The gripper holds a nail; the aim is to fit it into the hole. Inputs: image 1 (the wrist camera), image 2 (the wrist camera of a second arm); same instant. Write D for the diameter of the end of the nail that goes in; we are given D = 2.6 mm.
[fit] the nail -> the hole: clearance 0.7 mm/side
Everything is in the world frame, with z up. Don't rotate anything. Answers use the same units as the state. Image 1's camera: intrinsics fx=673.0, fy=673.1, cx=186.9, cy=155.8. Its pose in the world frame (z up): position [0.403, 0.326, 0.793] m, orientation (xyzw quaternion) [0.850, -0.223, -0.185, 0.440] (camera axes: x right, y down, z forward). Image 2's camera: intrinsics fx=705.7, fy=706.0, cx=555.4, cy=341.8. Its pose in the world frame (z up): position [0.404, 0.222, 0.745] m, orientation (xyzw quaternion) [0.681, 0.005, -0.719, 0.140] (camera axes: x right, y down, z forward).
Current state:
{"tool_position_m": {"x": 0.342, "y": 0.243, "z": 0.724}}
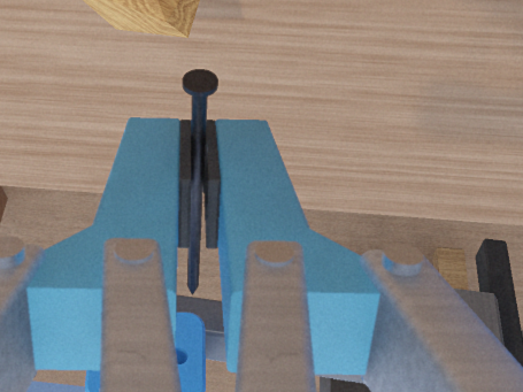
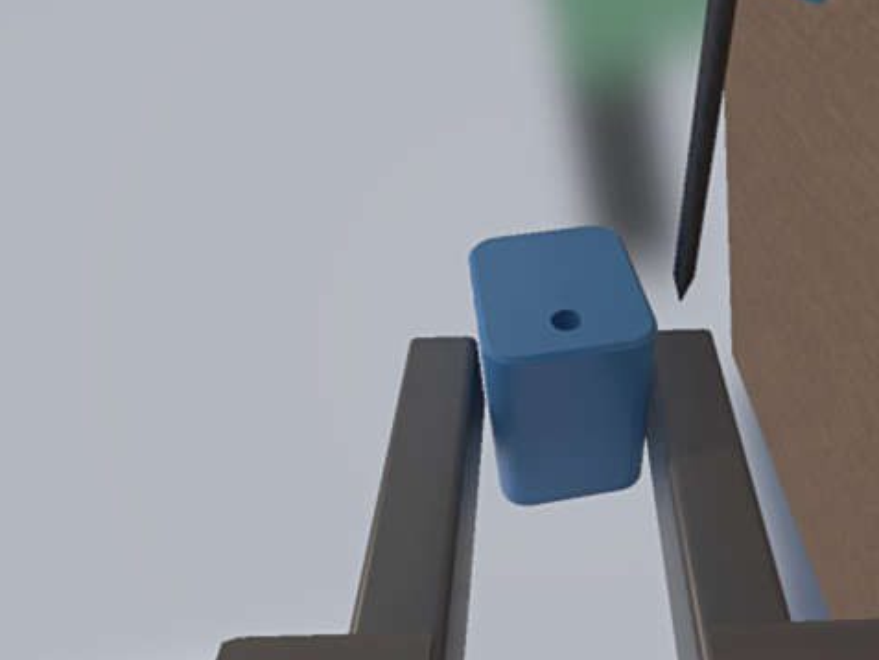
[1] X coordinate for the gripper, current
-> 0.342 m
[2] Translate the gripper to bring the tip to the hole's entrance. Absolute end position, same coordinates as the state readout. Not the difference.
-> {"x": 0.340, "y": 0.243, "z": 0.738}
